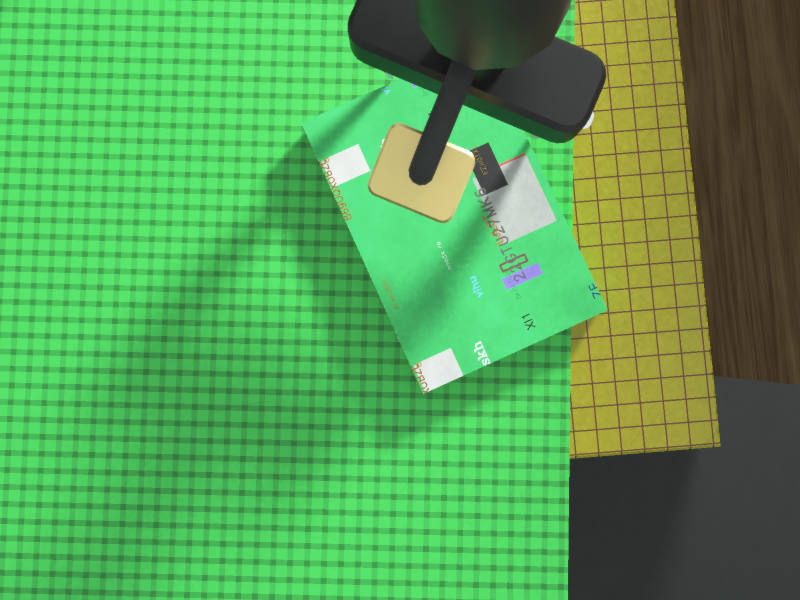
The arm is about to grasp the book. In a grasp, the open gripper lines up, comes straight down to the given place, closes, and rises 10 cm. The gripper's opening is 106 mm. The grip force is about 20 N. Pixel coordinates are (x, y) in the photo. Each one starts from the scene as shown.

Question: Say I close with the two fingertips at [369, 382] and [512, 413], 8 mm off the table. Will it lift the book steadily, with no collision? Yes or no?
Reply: No

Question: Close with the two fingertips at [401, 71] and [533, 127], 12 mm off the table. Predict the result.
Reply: It slips out as the fingers close.
